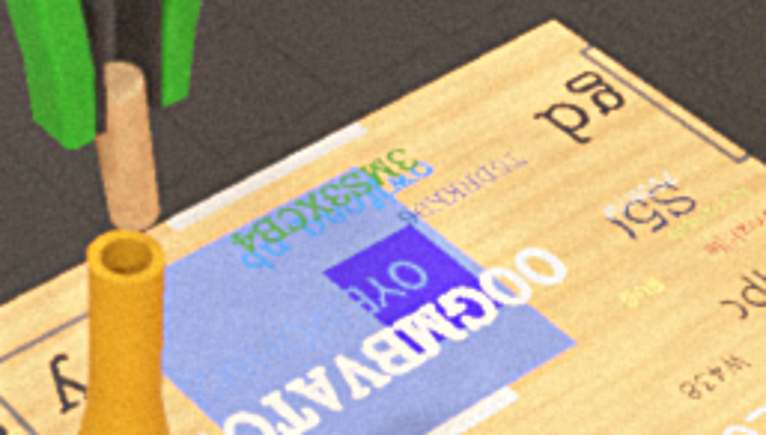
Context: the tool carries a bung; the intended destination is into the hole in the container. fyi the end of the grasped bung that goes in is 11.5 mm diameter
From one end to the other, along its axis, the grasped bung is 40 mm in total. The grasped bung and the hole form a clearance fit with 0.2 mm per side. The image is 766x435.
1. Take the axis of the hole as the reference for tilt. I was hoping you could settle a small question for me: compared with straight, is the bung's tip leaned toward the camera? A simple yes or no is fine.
No
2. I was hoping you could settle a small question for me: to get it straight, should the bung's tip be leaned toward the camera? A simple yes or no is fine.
Yes
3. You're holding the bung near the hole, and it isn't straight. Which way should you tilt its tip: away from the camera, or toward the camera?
toward
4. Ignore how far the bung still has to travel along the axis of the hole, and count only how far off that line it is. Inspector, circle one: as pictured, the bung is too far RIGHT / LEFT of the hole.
Right
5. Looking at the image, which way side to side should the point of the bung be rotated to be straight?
Left
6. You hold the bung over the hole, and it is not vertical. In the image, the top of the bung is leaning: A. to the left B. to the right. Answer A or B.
A
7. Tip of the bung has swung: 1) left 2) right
2
